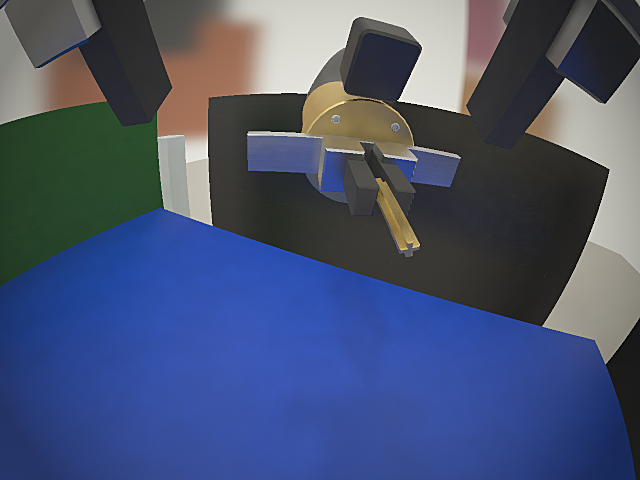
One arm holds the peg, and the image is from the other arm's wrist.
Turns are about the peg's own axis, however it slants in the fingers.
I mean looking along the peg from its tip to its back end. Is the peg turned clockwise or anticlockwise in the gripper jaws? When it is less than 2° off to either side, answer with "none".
anticlockwise
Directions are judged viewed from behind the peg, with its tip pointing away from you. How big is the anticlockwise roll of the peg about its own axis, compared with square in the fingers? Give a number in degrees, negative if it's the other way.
-17
